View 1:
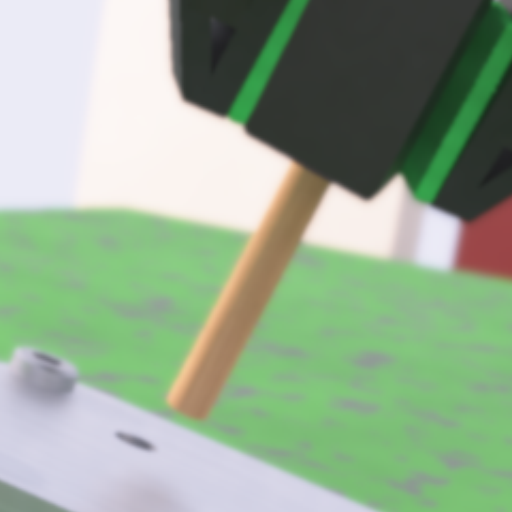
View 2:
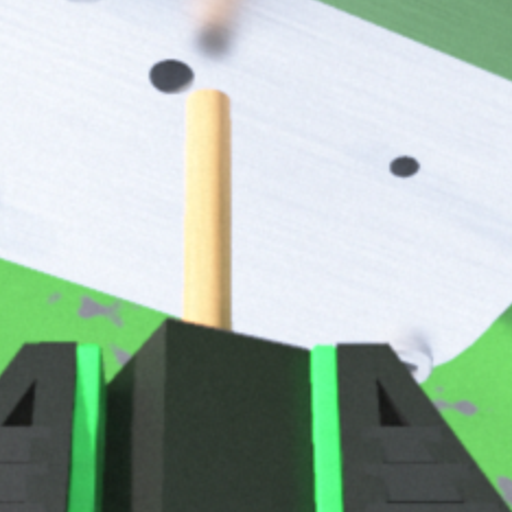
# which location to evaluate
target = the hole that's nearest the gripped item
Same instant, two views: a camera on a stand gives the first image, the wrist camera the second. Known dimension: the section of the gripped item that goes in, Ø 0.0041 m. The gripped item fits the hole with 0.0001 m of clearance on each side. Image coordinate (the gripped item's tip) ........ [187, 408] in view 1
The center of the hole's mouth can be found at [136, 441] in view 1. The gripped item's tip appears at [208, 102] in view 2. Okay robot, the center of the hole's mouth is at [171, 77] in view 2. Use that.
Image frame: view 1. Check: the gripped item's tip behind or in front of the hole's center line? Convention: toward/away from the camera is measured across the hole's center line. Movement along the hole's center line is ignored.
Behind
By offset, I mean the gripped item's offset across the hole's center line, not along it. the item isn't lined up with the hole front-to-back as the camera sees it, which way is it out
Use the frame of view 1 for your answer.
back, away from the camera
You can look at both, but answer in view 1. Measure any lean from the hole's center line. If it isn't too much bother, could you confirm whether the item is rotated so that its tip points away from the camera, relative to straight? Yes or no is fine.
Yes
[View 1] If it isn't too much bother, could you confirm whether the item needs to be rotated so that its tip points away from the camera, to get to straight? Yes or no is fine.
No
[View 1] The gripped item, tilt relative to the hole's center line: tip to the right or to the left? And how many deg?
Left, 5.4 degrees
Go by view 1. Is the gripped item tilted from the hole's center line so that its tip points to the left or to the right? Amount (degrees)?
Left, 5.4 degrees
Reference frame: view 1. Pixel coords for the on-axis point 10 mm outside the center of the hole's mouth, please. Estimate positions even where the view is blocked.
[176, 341]
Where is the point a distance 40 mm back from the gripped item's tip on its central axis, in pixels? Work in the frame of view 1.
[393, 17]
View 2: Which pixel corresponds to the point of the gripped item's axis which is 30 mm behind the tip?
[207, 403]
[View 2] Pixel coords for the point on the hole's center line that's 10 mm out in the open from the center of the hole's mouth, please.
[164, 151]
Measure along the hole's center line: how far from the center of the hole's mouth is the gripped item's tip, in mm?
4.3 mm
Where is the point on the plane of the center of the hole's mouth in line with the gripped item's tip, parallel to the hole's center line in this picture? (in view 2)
[210, 71]
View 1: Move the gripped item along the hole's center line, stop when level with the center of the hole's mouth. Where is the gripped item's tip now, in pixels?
[170, 450]
